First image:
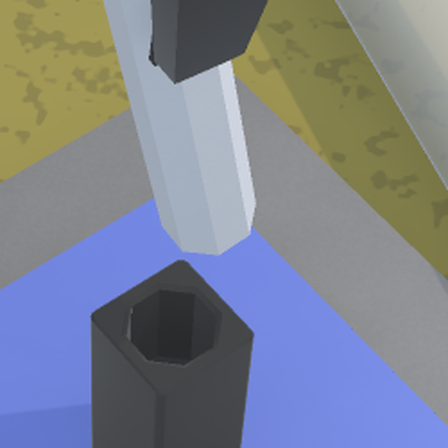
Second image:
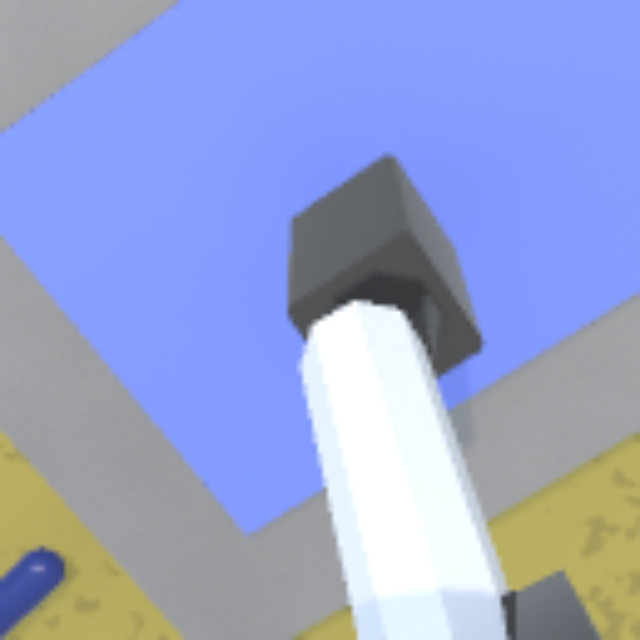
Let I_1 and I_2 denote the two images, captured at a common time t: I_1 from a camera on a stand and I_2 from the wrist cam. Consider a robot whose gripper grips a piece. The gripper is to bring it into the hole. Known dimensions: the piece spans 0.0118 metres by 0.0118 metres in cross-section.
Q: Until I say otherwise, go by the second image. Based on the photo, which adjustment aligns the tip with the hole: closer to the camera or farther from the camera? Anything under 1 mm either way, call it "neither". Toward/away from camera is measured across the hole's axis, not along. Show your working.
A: The second image: tip at (362, 356), hole at (386, 329)
The first image: tip at (208, 214), hole at (171, 324)
Let g be the gap along the axis, d the offset away from the second image's camera, and s the offset to the right in the second image
s ≈ -3.0 mm
In the second image it looks 2.3 mm out along the axis: 0.33 g + 0.94 d + 0.02 s = 2.3
In the first image it looks 14.9 mm out along the axis: 0.55 g - 0.19 d - 0.81 s = 14.9
Solving: g = 21.0 mm, d = -4.9 mm
Answer: farther
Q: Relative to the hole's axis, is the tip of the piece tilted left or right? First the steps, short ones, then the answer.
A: Tip at (362, 356)
30 mm back along its center line: (409, 526)
If it were straight, that would be at (373, 480)
The difference has a component of 30.2 px right
At about 11.66 px/mm, that's 30.2 / 11.66 = 2.6 mm
Its rear end leans asin(2.6 / 30) = 5° that way, so its tip points left
Answer: left
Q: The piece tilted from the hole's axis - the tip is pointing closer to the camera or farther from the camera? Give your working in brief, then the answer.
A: Tip at (362, 356)
30 mm back along its center line: (409, 526)
If it were straight, that would be at (373, 480)
The difference has a component of 52.8 px farther from the camera
At about 10.42 px/mm, that's 52.8 / 10.42 = 5.1 mm
Its rear end leans asin(5.1 / 30) = 10° that way, so its tip points closer to the camera
Answer: closer
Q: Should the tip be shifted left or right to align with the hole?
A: right
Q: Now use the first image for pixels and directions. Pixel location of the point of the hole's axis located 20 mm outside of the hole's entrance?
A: (176, 241)
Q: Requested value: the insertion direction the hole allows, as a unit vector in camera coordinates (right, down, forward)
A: [0.07, 0.55, 0.83]
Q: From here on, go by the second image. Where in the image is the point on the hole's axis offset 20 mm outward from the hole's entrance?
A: (395, 393)
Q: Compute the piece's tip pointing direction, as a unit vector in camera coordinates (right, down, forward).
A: [-0.15, -0.63, 0.76]
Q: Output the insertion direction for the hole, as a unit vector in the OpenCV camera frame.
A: [-0.05, -0.50, 0.86]
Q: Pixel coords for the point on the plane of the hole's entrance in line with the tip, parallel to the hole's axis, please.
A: (355, 292)
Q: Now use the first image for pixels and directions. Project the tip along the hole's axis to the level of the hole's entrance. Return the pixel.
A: (202, 302)
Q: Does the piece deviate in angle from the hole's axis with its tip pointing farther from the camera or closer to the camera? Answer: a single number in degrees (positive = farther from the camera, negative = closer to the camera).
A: 7
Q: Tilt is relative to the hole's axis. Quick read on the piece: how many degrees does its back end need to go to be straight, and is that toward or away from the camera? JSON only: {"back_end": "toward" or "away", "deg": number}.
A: {"back_end": "away", "deg": 7}
